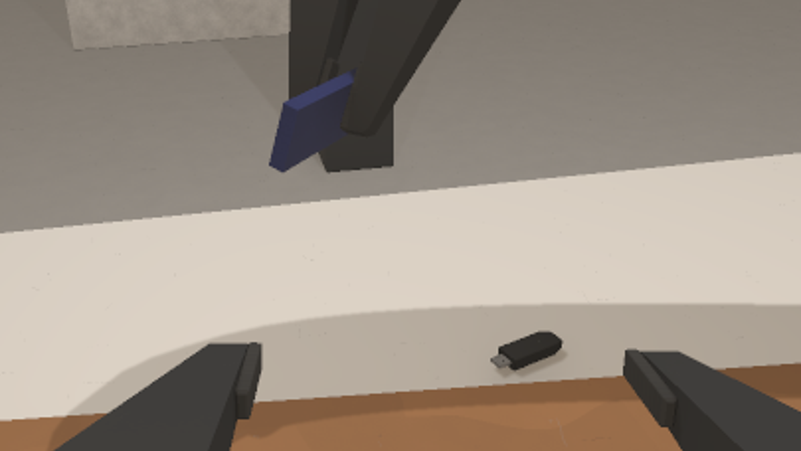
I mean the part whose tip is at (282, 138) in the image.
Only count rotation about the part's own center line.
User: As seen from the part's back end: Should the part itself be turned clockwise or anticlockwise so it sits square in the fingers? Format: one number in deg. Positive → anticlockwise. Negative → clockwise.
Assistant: -16
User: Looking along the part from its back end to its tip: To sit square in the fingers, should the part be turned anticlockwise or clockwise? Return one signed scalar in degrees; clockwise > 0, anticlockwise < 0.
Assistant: 16
